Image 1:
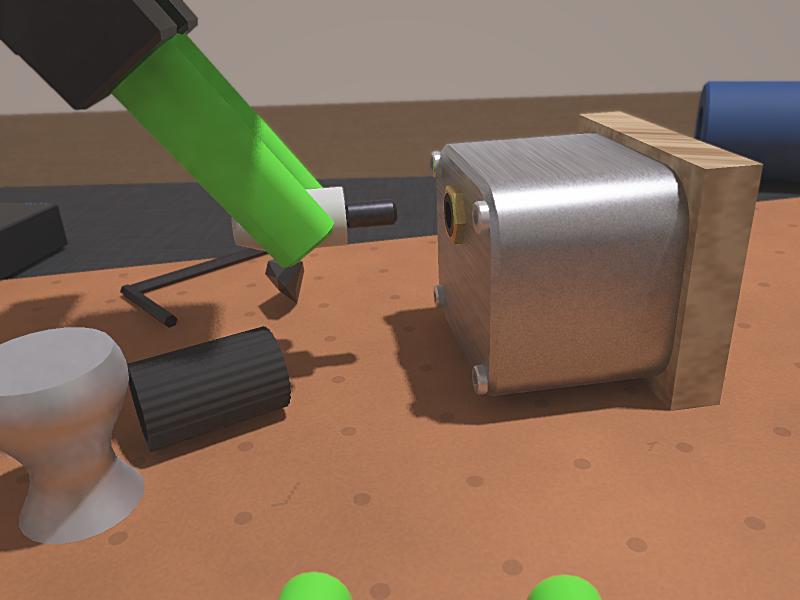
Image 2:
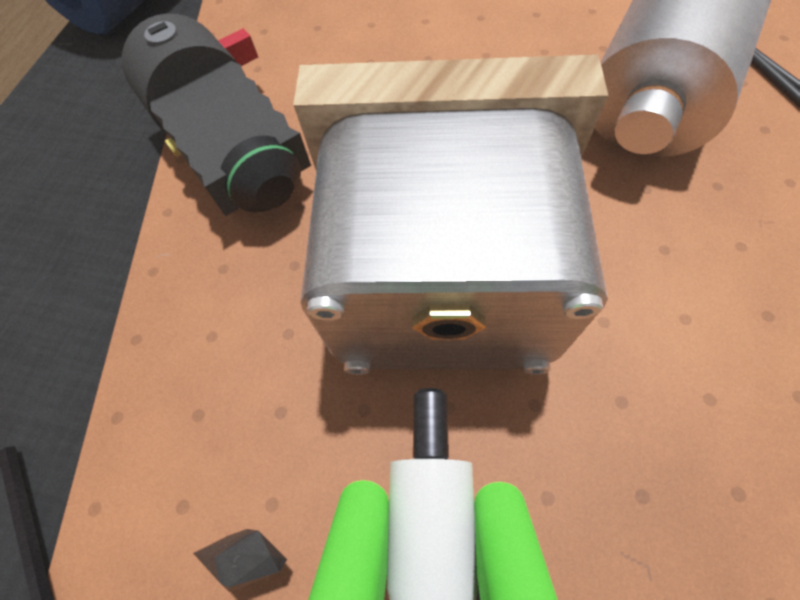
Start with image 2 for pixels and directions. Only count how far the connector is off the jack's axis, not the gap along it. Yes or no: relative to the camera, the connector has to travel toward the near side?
No
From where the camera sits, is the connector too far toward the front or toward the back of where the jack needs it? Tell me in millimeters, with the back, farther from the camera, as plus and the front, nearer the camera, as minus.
-0.8 mm
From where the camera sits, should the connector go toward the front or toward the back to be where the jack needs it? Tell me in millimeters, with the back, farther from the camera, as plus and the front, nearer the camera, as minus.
+0.8 mm
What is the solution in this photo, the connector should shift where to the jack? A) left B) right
B
